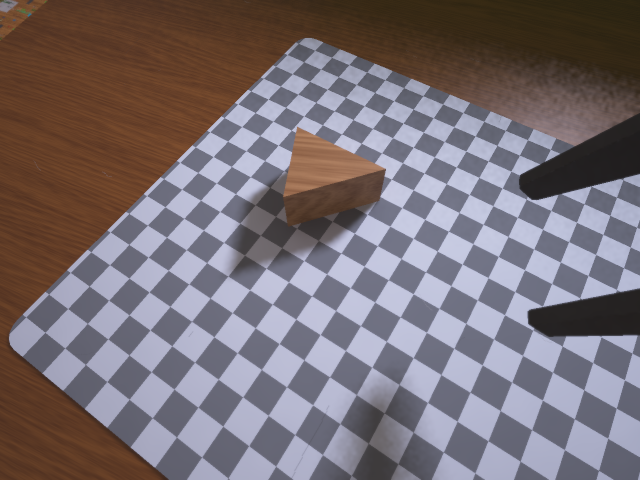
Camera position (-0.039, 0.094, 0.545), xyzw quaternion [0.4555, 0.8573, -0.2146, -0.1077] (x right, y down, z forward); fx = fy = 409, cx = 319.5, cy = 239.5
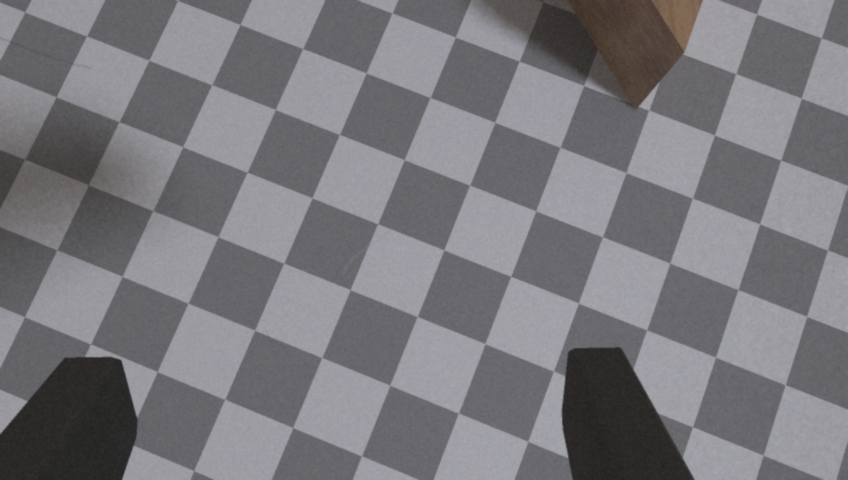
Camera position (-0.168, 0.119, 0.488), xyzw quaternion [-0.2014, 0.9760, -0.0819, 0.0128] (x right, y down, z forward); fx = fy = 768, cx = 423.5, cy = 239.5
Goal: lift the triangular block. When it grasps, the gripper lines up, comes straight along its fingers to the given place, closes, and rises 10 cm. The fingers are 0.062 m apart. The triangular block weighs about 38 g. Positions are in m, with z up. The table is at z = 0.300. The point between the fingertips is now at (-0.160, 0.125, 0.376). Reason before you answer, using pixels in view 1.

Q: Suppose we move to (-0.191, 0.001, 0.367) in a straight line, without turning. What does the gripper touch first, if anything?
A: Path of the gripper's tip: (529, 250) to (338, 112)
Height above the table: 0.076 m to 0.067 m
Nothing is in the way.
Answer: Nothing
